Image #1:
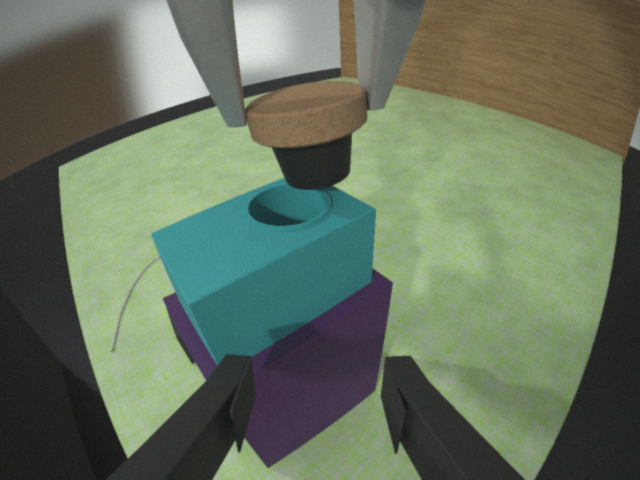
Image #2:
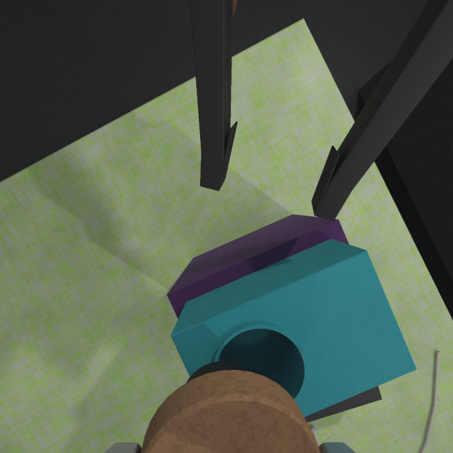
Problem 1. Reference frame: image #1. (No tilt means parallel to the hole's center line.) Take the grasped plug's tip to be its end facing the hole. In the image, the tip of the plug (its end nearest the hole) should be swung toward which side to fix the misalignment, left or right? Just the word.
left

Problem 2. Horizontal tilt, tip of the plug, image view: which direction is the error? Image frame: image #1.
Right

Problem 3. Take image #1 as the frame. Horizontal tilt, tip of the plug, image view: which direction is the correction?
Left

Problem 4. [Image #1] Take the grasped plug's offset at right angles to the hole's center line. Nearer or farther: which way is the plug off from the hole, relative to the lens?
Farther

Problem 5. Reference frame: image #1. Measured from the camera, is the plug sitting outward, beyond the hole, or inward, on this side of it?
Outward

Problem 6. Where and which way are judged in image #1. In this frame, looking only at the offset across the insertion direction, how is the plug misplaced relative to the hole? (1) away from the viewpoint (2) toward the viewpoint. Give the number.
1

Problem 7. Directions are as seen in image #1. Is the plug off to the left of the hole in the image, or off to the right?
It's off to the right.

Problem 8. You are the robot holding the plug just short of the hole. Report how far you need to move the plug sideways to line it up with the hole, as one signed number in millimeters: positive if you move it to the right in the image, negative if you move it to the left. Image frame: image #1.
-14.0 mm

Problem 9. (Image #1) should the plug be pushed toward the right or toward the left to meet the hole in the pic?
toward the left
